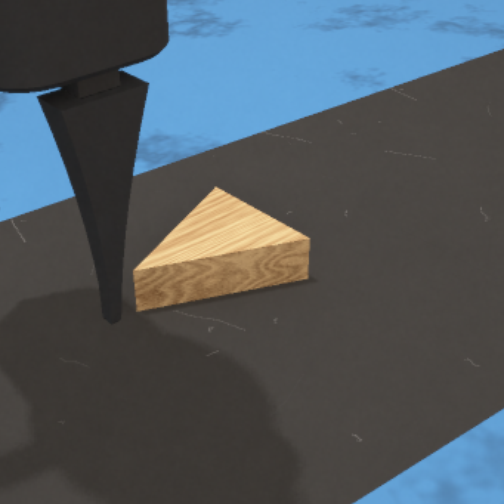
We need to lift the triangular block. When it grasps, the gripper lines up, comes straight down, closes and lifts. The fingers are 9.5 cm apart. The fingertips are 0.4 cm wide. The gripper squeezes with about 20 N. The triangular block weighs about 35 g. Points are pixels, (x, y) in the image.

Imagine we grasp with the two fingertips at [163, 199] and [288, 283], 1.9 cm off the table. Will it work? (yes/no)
yes
